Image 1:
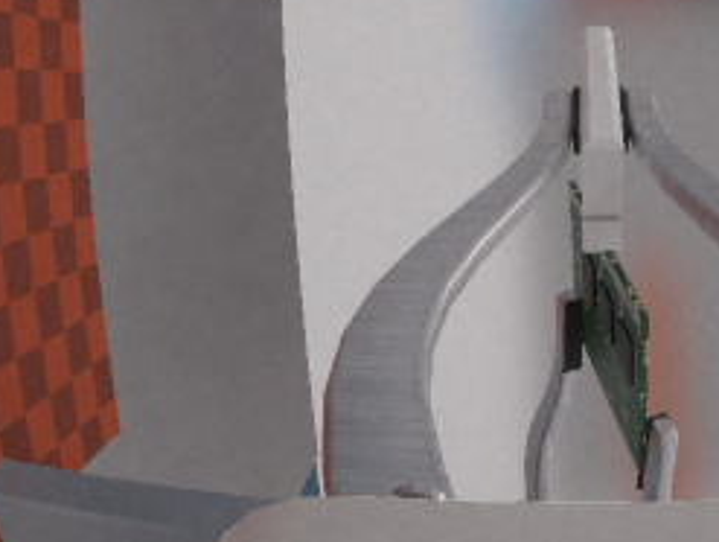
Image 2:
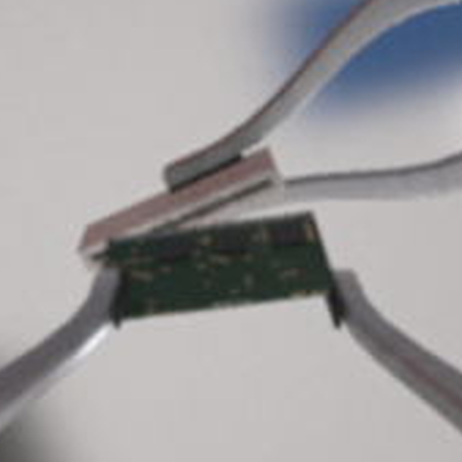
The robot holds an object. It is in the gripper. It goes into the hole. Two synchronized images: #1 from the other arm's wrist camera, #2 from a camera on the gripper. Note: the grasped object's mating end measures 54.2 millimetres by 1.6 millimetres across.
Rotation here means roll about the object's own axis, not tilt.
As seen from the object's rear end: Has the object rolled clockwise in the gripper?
no

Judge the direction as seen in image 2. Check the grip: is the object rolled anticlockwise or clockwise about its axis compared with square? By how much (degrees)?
8° anticlockwise

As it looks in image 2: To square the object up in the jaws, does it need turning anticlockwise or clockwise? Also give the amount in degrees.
8° clockwise

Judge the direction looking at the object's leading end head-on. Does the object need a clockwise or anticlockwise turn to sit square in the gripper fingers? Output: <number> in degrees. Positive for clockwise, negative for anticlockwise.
-8
